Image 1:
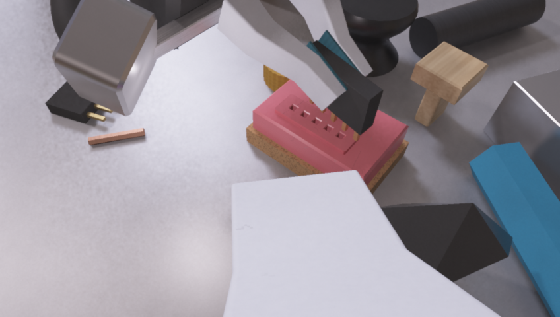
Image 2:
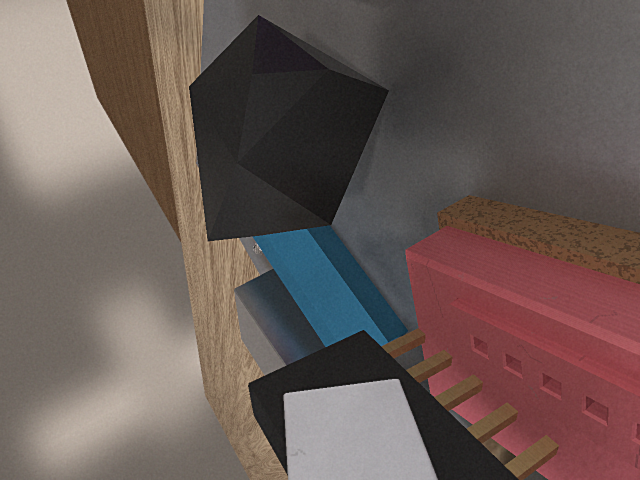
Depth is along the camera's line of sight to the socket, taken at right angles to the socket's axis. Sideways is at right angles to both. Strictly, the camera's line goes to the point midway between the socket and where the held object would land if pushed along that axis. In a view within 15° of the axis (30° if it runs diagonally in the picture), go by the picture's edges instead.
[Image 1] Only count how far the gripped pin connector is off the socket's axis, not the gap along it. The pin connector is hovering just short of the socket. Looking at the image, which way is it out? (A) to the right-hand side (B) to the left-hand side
A

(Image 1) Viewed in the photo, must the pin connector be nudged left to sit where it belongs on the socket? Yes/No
Yes

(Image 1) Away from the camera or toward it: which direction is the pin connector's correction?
Away from the camera.

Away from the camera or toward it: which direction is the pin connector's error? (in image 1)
Toward the camera.

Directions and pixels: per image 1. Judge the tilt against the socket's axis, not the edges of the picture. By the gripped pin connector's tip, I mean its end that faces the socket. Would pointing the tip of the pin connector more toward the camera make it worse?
No

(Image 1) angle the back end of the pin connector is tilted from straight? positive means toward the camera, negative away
+7°

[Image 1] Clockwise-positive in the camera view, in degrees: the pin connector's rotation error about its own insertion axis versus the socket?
9°

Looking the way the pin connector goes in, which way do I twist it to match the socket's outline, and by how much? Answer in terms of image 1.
Counterclockwise, 9°

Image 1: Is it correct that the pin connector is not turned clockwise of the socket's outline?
No
